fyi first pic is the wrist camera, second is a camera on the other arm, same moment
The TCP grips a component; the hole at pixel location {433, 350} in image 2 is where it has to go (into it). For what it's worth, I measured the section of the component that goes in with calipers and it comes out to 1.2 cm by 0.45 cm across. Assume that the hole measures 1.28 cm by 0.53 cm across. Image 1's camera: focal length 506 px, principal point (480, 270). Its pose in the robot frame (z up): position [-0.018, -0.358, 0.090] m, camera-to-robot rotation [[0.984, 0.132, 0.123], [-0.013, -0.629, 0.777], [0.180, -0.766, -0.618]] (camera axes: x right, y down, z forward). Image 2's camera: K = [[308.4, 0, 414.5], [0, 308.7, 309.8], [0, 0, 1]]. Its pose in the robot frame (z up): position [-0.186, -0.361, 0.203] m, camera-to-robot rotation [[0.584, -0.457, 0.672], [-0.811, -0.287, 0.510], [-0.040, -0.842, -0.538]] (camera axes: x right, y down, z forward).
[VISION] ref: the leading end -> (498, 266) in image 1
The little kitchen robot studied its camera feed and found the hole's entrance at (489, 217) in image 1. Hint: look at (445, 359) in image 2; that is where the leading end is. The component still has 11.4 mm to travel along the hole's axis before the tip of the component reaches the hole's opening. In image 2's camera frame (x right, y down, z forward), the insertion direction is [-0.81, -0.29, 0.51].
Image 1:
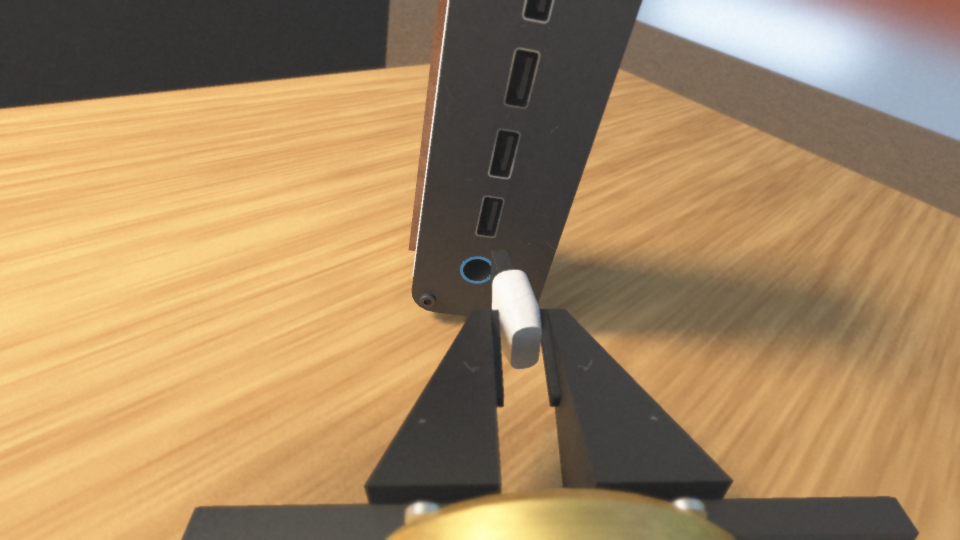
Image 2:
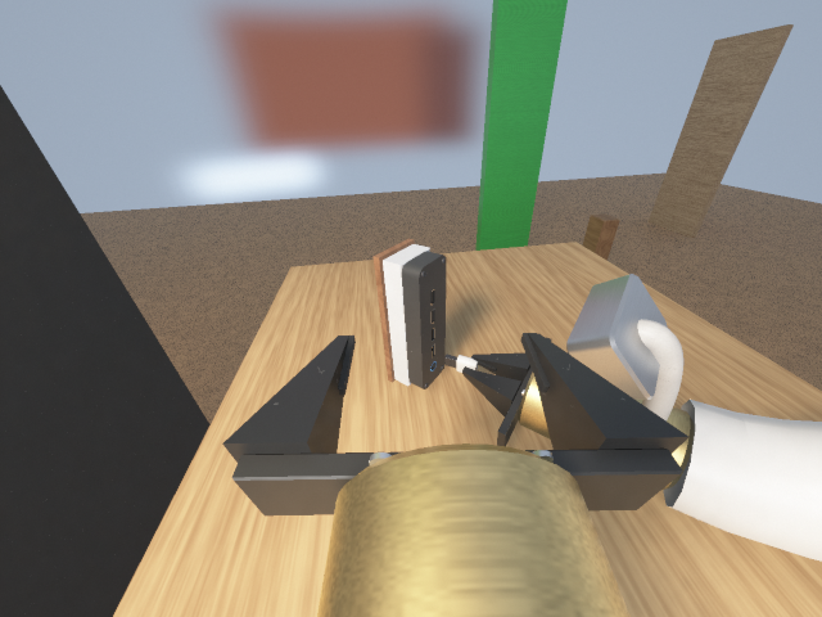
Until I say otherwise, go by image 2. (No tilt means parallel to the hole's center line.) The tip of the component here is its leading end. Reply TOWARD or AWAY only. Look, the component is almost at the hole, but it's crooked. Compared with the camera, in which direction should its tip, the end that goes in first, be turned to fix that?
AWAY

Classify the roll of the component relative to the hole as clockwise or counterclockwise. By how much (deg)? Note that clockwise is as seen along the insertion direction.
11 deg counterclockwise
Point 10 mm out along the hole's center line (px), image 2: (442, 354)
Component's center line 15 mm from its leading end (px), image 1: (511, 304)
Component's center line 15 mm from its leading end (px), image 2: (461, 363)
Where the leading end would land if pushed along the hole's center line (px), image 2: (435, 355)

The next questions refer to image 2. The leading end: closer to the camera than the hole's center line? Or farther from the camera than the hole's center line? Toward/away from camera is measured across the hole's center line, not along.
Farther

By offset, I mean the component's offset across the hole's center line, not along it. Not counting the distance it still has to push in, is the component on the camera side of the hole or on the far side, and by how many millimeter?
On the far side, 8.3 mm.

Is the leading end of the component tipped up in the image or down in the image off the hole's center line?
Down

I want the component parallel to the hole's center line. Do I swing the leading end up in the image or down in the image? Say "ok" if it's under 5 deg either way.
Up
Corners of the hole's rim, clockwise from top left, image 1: (484, 196), (503, 199), (494, 237), (476, 234)
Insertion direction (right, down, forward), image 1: [-0.01, -0.63, 0.78]
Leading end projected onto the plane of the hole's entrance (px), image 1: (497, 241)

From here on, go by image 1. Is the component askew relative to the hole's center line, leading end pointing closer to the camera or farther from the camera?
Closer
